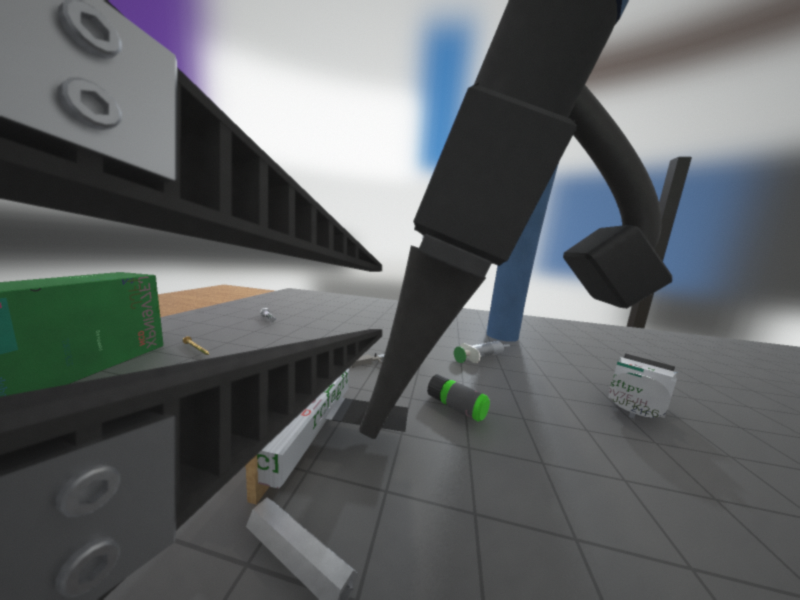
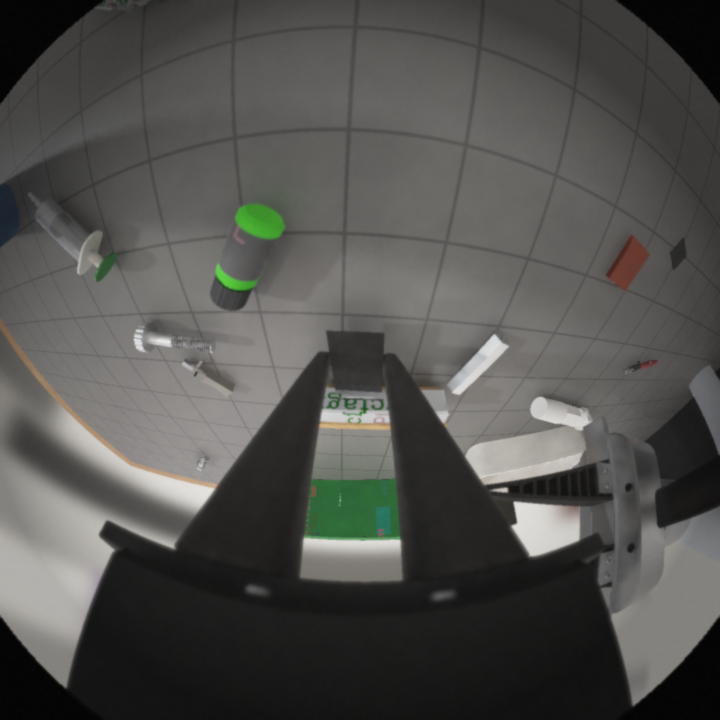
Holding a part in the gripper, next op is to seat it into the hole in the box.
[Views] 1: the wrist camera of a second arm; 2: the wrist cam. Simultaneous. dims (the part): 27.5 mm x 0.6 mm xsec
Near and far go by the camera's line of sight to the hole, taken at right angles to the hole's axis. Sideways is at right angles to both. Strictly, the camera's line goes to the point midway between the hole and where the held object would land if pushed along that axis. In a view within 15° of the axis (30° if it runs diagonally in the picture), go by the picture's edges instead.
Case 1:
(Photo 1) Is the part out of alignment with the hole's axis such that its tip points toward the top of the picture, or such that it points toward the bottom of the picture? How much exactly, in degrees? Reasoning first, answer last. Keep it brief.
Tip at (333, 407)
30 mm back along its center line: (377, 414)
If it were straight, that would be at (377, 415)
The difference has a component of 1.3 px toward the top of the picture
At about 1.69 px/mm, that's 1.3 / 1.69 = 0.8 mm
Its back end leans asin(0.8 / 30) = 2° that way, so its tip points toward the bottom of the picture
So: 2° down
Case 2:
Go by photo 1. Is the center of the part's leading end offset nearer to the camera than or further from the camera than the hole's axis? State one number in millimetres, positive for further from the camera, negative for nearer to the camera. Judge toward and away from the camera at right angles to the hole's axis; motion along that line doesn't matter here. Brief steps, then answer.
Photo 1: tip at (333, 407), hole at (329, 406)
Photo 2: tip at (358, 394), hole at (361, 398)
Let g be the gap along the axis, d the offset away from photo 1's camera, and s the offset downward in photo 1
s ≈ 0.2 mm
In photo 1 it looks 2.4 mm out along the axis: 0.95 g + 0.33 d = 2.4
In photo 2 it looks -1.8 mm across the axis (right is positive): -0.83 d + 0.56 s = -1.8
Solving: g = 1.7 mm, d = 2.3 mm
So: 2.3
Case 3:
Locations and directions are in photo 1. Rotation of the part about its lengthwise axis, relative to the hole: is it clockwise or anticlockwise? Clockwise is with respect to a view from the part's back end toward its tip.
Clockwise
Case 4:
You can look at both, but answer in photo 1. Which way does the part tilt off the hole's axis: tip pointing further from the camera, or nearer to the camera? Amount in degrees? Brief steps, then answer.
If it were straight, the part would be seen about 72° from end-on
It's seen about 75° from end-on
Its back end leans 75 - 72 = 3° further from the camera, so its tip points nearer to the camera
So: 3° nearer
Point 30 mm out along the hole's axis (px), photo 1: (373, 414)
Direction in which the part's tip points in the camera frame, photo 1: [-0.99, -0.11, 0.10]
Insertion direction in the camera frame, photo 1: [-0.98, -0.11, 0.16]
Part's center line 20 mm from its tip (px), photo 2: (357, 373)
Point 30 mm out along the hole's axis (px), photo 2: (363, 365)
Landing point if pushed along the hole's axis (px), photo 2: (358, 396)
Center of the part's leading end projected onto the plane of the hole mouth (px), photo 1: (330, 407)
